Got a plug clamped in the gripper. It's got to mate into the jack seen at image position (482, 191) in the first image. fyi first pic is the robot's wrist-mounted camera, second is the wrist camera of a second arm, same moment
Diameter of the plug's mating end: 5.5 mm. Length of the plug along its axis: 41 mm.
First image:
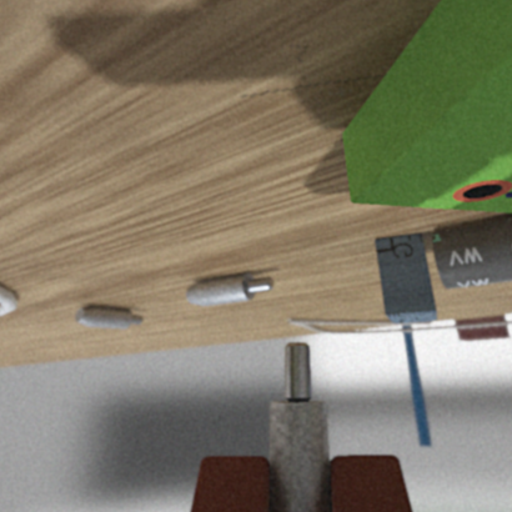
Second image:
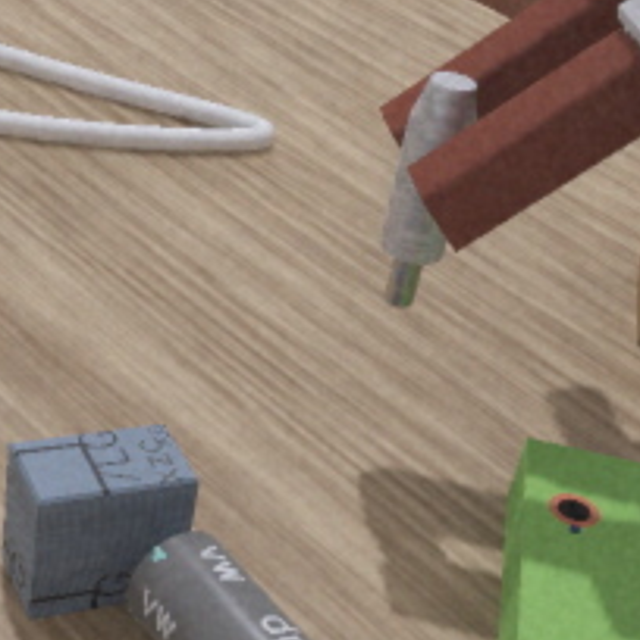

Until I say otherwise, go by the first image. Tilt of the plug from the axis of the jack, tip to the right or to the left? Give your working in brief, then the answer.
Tip at [297, 342]
20 mm back along its center line: [299, 455]
If it were straight, that would be at [303, 455]
The difference has a component of 3.3 px to the left
At about 5.14 px/mm, that's 3.3 / 5.14 = 0.6 mm
Its back end leans asin(0.6 / 20) = 2° that way, so its tip points to the right
Answer: Right

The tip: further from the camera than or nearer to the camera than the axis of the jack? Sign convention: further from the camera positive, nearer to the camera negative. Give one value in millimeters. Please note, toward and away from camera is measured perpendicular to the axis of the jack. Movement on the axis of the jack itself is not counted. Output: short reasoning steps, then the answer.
The first image: tip at [297, 342], jack at [482, 191]
The second image: tip at [397, 303], jack at [574, 510]
Let g be the gap along the axis, d the offset away from the first image's camera, and s the offset to the right in the first image
s ≈ -37.6 mm
In the first image it looks 23.4 mm out along the axis: 0.94 g + 0.32 d + 0.09 s = 23.4
In the second image it looks -42.4 mm across the axis (right is positive): -0.77 d + 0.64 s = -42.4
Solving: g = 20.4 mm, d = 23.8 mm
Answer: 23.8

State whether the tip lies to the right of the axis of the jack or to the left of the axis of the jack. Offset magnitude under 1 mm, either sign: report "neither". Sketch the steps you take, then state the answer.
Tip at [297, 342], jack at [482, 191]
Gap along the axis ≈ 20.0 mm
Pushed straight in, it lands at [292, 249]
Its miss has a component of 190.7 px to the left
Scale that way ≈ 5.07 px/mm
Offset = 190.7 / 5.07 = 37.6 mm
Answer: Left
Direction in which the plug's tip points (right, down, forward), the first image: [-0.01, -0.89, 0.45]
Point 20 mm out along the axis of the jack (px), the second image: [609, 418]
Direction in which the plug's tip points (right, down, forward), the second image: [-0.16, 0.76, 0.63]
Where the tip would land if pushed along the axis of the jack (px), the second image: [374, 394]

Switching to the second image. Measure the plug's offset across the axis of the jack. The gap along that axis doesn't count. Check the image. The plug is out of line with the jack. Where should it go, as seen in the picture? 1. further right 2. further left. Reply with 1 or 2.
1

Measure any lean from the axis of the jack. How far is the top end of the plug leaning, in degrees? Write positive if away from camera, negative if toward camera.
+2°
